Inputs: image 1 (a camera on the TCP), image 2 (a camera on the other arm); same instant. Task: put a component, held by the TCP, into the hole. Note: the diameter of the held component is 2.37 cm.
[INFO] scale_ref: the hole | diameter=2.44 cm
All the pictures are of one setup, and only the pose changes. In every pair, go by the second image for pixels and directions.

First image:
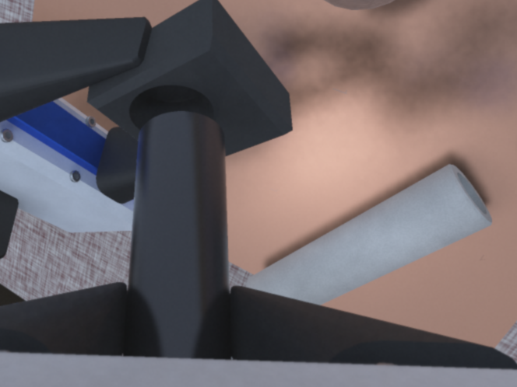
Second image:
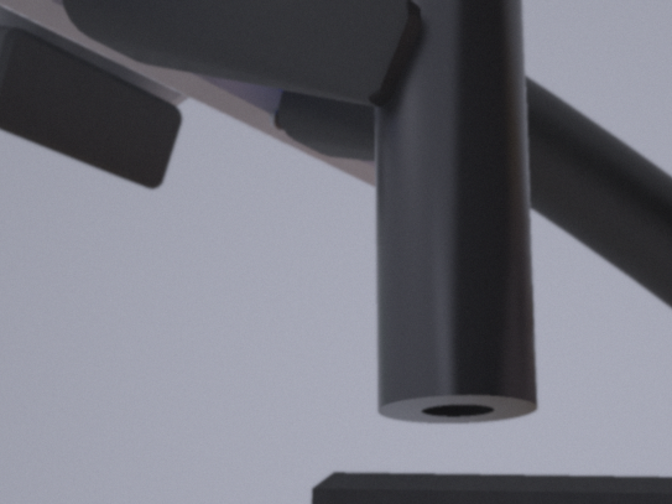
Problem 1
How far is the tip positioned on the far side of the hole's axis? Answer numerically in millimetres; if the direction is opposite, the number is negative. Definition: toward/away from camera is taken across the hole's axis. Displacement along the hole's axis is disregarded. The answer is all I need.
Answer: 3.6
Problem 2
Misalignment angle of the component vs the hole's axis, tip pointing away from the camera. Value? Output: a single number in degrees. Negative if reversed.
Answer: -2
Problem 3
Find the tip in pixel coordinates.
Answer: (458, 410)

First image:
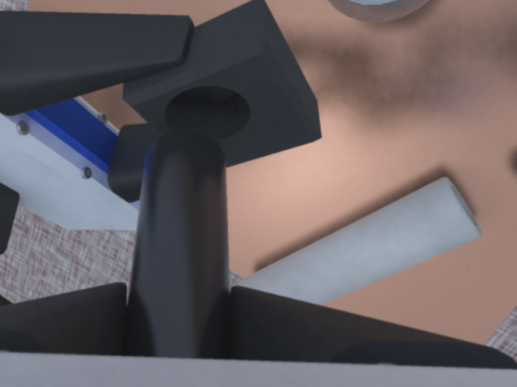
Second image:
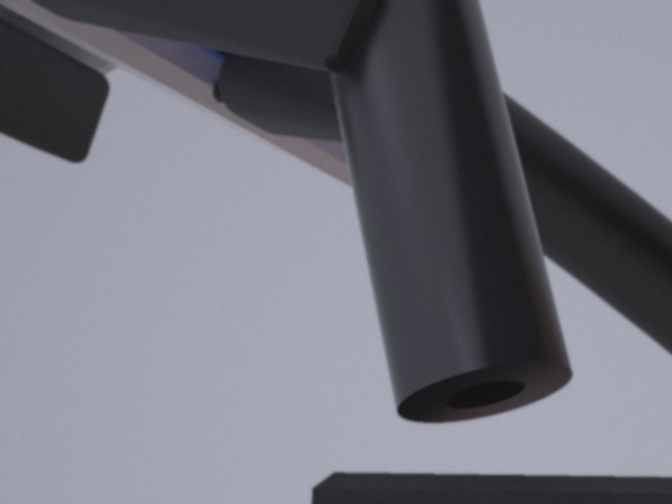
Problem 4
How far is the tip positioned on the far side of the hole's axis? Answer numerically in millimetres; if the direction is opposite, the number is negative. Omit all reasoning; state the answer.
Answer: -9.6
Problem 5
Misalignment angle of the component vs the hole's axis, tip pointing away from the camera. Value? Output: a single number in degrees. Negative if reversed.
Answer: -7
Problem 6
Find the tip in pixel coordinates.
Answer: (485, 395)

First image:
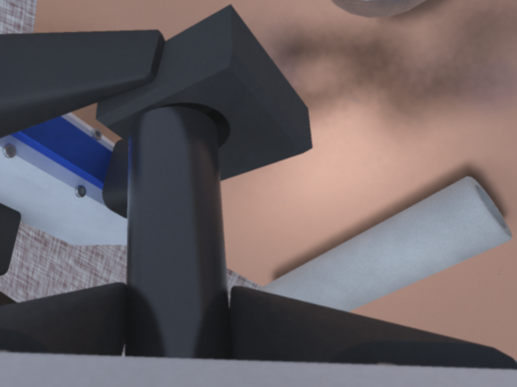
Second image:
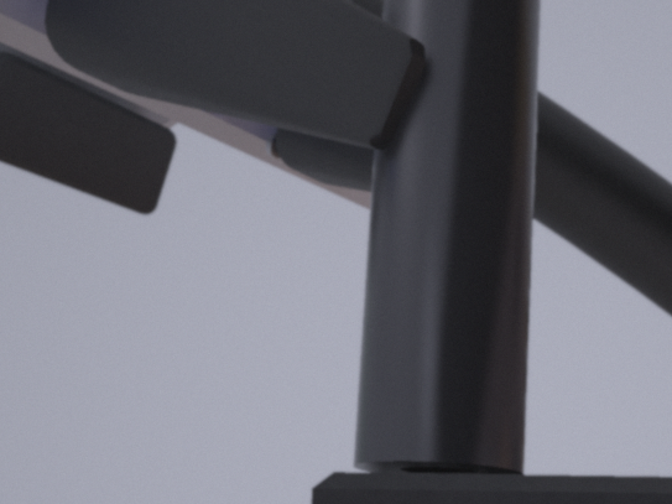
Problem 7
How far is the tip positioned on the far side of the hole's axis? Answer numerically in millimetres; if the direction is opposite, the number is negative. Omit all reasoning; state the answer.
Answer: -2.4
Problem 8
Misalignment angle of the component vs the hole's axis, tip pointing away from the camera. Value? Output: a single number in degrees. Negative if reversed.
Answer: -2
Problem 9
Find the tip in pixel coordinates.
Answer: (439, 471)

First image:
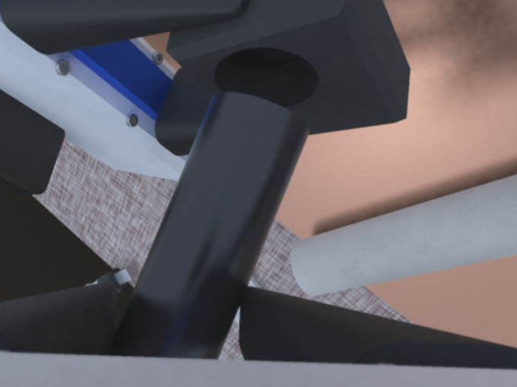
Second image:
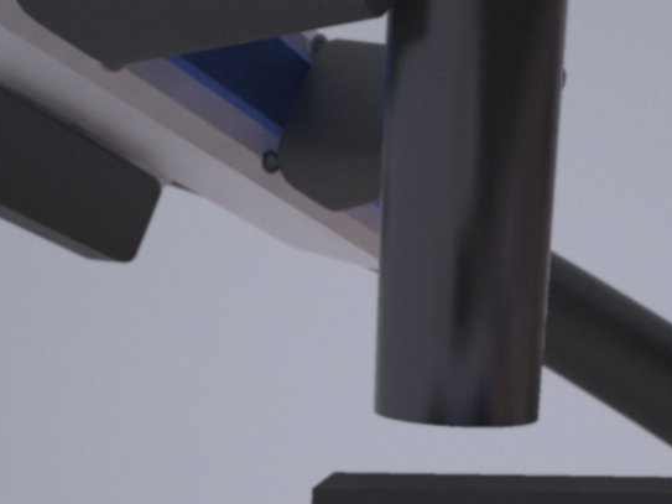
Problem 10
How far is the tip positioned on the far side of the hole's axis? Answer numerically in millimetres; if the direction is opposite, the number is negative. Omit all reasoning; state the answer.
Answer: 0.0
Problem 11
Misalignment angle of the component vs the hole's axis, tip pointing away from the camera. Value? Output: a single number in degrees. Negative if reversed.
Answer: 16
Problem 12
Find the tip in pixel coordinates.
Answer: (456, 413)
